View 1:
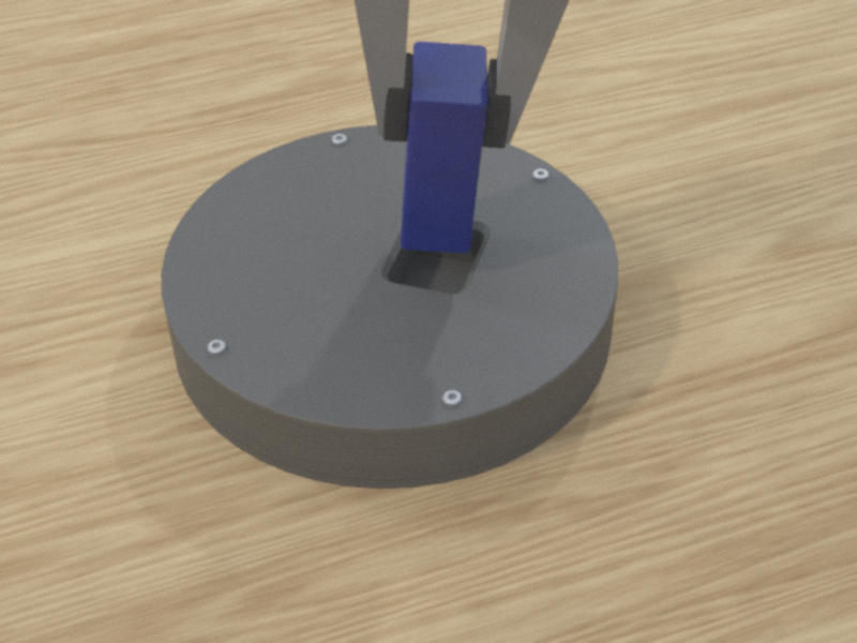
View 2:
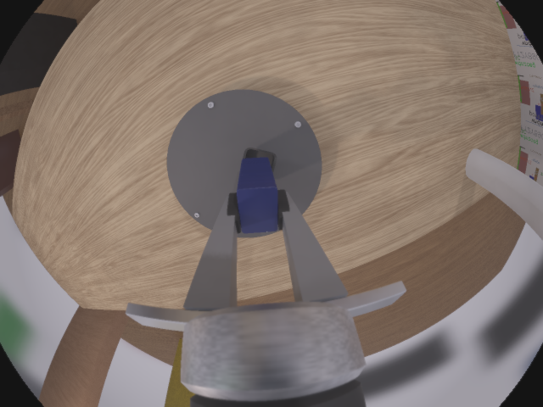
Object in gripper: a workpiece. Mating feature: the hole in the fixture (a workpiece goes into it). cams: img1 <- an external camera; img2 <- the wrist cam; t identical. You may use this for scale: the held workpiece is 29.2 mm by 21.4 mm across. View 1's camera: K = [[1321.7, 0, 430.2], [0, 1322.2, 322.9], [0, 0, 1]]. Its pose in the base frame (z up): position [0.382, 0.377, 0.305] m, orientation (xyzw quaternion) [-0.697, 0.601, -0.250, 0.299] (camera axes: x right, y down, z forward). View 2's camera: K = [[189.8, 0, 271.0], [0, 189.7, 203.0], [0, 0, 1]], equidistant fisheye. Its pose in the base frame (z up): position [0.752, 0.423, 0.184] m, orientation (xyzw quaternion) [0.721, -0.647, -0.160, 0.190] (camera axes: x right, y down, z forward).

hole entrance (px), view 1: (436,251)
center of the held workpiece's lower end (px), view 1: (435,220)
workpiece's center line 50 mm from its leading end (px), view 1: (448,88)
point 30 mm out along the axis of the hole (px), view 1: (436,176)
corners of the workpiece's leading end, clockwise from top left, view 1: (403,188), (469,192), (469,253), (400,249)
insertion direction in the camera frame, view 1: [0.01, 0.72, 0.70]
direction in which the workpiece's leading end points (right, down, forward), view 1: [-0.07, 0.70, 0.71]
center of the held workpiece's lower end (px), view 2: (256,174)
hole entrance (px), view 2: (257,169)
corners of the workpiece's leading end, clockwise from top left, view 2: (241,158), (268,156), (269,190), (244,191)
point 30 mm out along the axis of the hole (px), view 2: (254,182)
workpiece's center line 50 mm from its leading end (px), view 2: (258,206)
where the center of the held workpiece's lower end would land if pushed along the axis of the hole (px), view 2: (256,169)
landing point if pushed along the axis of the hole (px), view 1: (436,251)

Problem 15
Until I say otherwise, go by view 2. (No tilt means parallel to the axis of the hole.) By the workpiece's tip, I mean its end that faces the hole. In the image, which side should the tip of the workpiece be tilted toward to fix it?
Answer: Right

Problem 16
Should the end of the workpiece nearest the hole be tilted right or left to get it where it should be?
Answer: right

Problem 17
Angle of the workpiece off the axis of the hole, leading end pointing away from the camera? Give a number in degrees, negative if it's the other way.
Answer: 0

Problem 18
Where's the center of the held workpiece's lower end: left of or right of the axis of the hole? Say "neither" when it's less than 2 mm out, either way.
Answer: neither

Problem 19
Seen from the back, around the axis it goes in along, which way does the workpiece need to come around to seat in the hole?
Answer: Clockwise
